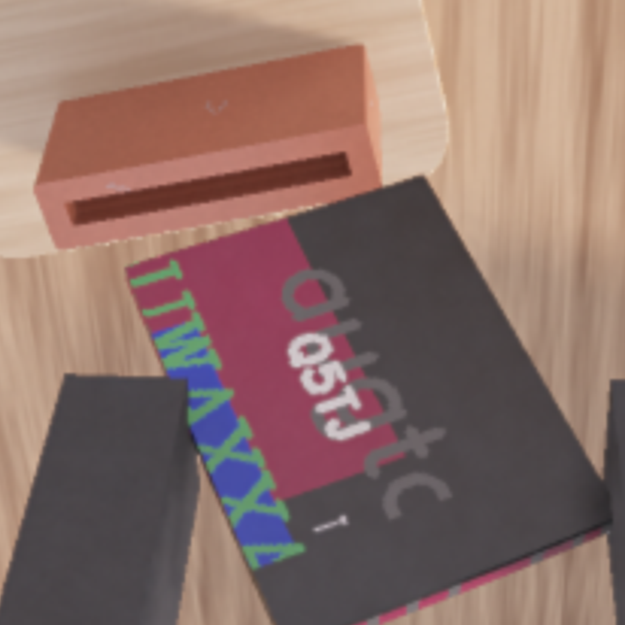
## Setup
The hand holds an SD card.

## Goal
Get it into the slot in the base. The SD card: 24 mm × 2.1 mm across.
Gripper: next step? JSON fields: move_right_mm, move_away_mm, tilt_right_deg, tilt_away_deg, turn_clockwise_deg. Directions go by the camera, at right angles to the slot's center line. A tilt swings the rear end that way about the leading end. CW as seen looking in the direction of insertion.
{"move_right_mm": -5.8, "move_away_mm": 5.7, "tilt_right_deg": -25, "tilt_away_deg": -16, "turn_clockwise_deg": -10}
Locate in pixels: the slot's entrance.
[206, 190]
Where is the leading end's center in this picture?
[276, 226]
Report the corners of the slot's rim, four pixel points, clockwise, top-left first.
[63, 202], [345, 150], [352, 175], [72, 226]
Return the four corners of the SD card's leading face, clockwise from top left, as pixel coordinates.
[123, 264], [423, 171], [421, 188], [126, 280]
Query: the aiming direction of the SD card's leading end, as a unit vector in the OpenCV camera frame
[-0.42, -0.65, 0.63]
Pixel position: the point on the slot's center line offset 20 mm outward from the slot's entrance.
[187, 341]
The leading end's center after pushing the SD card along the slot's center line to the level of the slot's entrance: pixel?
[282, 139]
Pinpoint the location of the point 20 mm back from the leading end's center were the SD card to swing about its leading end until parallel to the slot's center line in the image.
[267, 401]
